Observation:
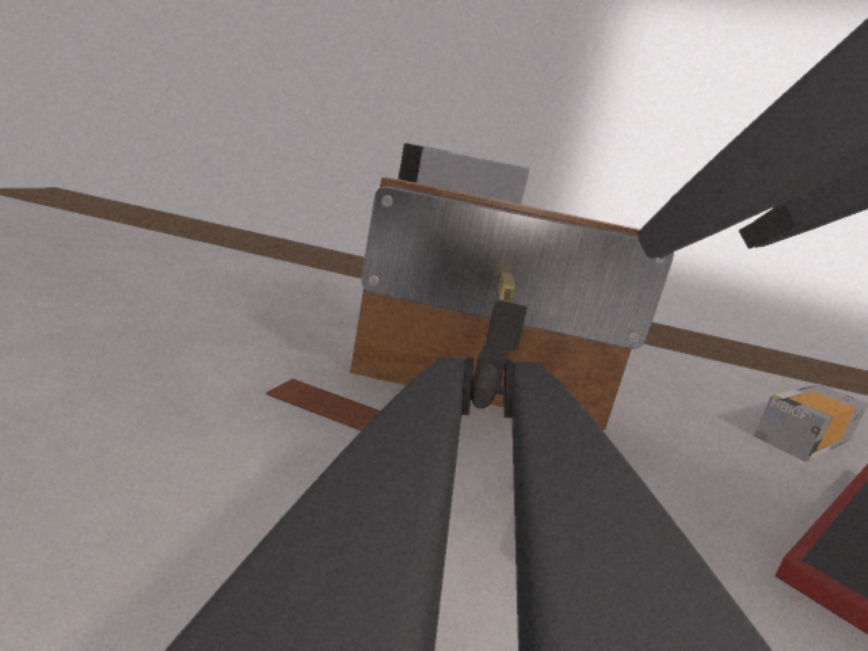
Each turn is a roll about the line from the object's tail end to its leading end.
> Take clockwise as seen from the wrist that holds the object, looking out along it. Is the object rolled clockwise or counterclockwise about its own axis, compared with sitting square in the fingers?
clockwise

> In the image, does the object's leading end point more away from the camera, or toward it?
away

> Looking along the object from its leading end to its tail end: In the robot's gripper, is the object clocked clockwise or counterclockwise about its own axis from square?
counterclockwise

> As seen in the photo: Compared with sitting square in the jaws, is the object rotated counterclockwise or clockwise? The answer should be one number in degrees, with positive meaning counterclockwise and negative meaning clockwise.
-8.0

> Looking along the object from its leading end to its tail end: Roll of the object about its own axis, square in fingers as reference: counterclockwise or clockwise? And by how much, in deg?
counterclockwise, 8.0°
